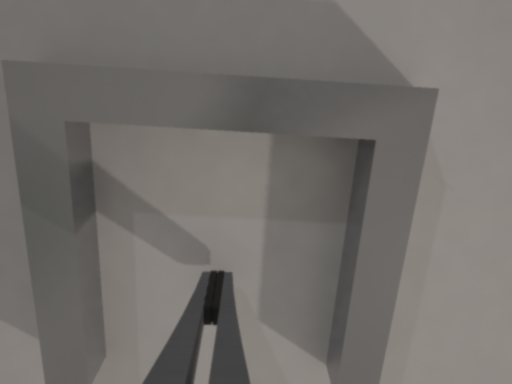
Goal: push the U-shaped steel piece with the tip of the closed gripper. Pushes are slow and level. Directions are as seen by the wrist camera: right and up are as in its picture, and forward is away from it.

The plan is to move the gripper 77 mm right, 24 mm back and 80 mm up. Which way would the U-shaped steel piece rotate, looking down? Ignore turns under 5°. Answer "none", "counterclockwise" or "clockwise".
counterclockwise
